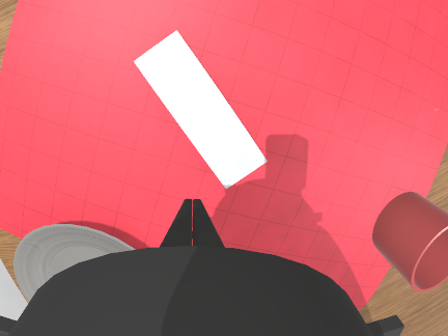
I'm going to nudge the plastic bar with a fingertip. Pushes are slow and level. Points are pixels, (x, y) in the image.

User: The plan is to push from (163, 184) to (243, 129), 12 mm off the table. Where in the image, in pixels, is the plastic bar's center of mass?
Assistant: (202, 111)

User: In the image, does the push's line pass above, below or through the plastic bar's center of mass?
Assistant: Below it

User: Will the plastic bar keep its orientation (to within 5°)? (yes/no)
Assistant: no
